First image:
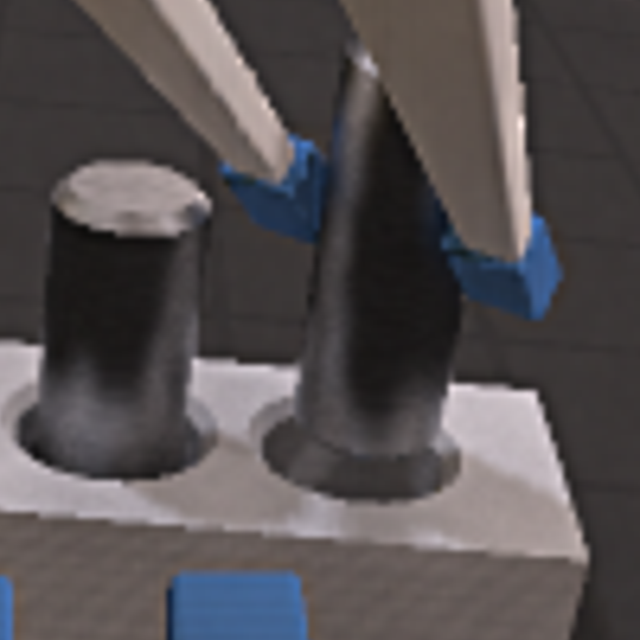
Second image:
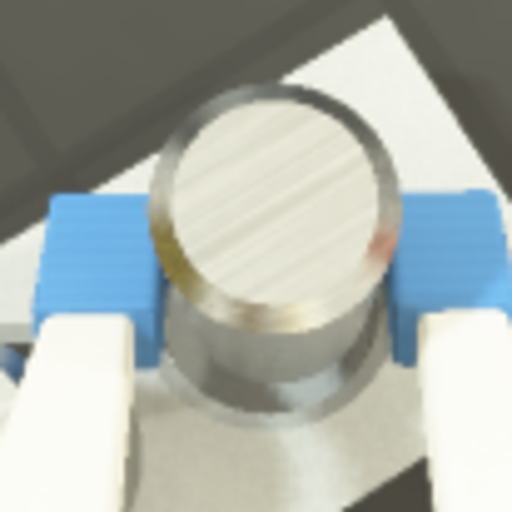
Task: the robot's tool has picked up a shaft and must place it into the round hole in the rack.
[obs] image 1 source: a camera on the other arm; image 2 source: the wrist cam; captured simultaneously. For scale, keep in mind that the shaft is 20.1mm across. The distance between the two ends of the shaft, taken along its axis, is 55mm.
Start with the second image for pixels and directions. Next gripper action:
It's lined up and straight, so slide it straight in.
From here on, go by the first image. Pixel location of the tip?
(364, 430)
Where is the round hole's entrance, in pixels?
(355, 444)
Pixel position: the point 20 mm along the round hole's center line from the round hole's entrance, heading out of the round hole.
(377, 313)
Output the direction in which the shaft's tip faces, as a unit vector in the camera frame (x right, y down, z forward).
[-0.10, 0.85, 0.52]
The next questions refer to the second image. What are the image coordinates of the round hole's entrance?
(268, 296)
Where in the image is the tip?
(276, 292)
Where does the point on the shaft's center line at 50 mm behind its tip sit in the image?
(275, 212)
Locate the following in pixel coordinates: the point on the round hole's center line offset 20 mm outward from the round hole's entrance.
(267, 270)
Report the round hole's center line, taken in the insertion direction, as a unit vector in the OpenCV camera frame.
[-0.04, 0.25, 0.97]
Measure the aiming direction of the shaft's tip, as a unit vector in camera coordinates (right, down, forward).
[-0.03, 0.24, 0.97]
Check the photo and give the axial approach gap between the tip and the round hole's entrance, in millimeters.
3 mm
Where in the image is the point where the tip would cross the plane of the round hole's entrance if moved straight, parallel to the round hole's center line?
(276, 295)
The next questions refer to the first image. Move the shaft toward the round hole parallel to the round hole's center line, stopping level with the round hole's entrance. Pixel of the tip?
(361, 447)
